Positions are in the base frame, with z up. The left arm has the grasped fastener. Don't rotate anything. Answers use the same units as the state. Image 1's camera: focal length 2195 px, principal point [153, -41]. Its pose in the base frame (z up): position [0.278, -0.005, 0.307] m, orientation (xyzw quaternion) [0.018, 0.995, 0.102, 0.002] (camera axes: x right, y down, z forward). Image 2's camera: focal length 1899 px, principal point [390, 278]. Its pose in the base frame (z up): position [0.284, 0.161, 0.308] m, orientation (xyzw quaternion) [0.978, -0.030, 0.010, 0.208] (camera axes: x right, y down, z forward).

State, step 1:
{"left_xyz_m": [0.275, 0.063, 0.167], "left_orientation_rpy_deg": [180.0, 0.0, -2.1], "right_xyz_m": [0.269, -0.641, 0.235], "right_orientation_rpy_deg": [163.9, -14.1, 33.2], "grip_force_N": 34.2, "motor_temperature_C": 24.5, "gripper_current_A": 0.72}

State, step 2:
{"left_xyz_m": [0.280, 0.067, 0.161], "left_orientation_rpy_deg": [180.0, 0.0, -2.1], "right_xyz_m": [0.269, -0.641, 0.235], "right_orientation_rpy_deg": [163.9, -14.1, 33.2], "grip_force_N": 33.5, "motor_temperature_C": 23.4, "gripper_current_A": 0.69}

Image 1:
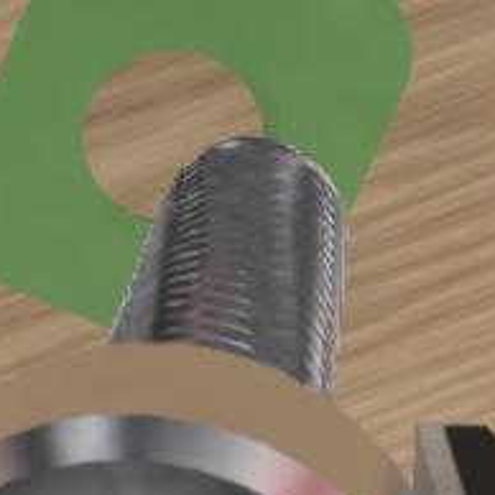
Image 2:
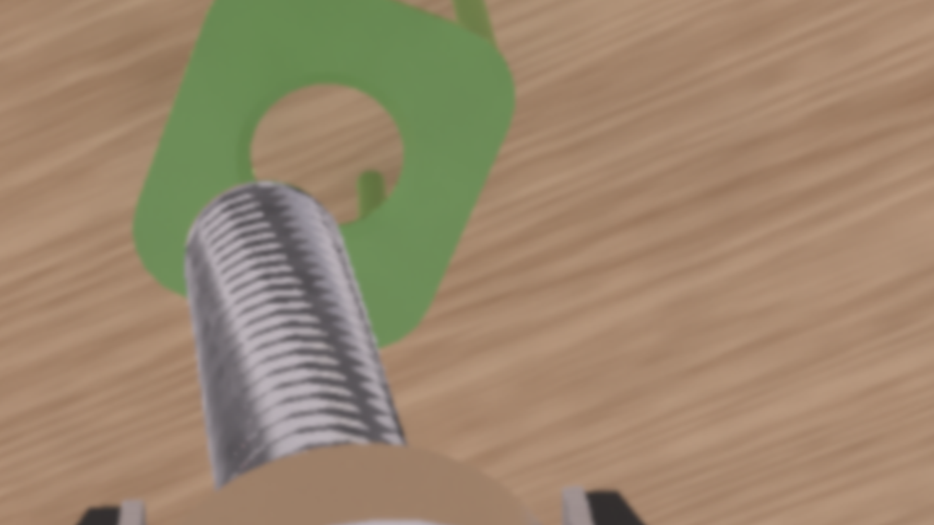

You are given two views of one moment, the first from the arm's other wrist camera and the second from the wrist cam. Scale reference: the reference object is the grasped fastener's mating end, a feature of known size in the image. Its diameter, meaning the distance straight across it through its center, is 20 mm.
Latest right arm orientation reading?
[163.9, -14.1, 33.2]

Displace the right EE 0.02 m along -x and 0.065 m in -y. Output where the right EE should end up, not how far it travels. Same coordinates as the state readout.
[0.249, -0.706, 0.235]

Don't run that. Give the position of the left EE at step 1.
[0.275, 0.063, 0.167]

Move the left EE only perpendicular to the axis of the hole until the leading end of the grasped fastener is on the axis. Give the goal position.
[0.288, 0.067, 0.161]
